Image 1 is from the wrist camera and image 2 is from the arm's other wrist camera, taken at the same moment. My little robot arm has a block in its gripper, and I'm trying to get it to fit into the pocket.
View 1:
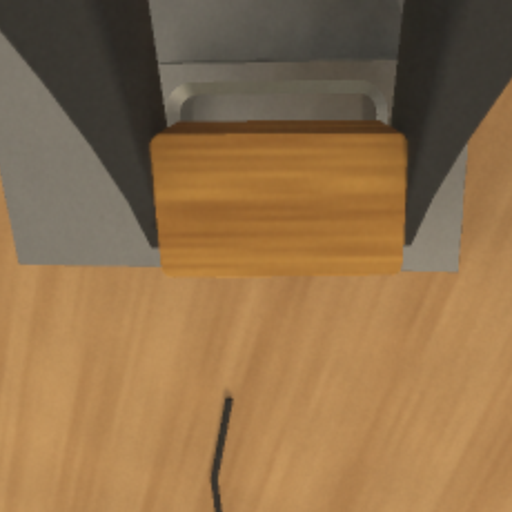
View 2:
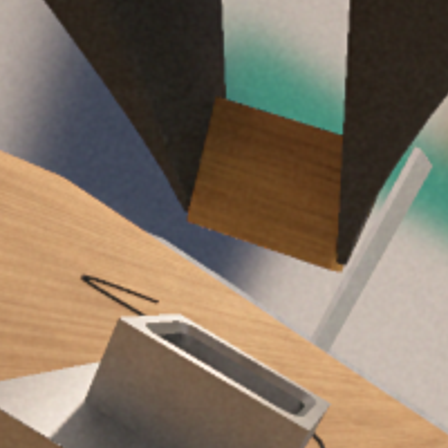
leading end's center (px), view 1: (280, 183)
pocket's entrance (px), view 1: (276, 160)
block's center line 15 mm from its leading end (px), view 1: (280, 198)
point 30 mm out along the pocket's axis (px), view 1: (237, 189)
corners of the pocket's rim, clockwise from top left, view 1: (174, 95), (376, 93), (373, 222), (186, 220)
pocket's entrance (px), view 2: (236, 365)
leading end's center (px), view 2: (267, 248)
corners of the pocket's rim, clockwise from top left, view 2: (149, 328), (187, 324), (311, 397), (293, 413)
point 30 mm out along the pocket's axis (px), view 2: (301, 236)
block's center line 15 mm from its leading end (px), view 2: (289, 171)
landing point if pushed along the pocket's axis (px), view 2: (215, 353)
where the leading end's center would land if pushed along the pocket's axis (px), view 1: (306, 160)
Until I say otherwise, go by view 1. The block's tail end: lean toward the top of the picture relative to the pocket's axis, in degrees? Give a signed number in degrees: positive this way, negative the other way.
2
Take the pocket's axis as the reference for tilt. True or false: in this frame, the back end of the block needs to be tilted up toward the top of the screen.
False
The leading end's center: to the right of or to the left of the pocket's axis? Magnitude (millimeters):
5 mm right
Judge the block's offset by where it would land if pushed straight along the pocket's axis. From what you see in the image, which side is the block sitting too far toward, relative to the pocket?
The right
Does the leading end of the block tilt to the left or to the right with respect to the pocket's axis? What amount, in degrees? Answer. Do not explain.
10° left
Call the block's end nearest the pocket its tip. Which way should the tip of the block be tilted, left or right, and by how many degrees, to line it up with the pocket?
Right, 10 degrees
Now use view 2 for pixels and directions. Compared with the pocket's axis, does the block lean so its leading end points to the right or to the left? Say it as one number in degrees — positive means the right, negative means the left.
11
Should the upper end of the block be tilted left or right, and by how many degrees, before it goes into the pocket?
Right, 11 degrees
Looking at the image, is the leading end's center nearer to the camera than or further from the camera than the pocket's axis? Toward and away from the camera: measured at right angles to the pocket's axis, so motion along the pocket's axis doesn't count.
further
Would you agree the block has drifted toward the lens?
No
